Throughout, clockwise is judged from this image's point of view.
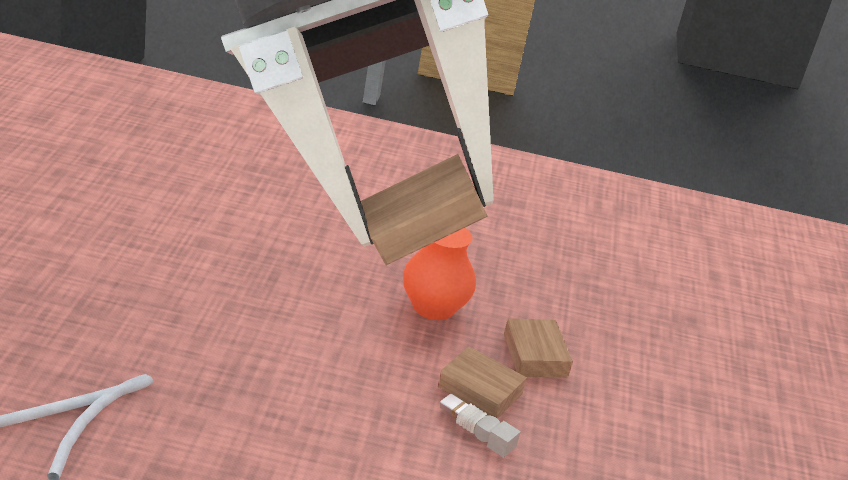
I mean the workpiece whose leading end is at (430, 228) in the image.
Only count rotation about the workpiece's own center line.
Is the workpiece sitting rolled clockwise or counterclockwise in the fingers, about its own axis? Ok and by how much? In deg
counterclockwise, 8 degrees

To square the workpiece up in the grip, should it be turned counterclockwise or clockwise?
clockwise
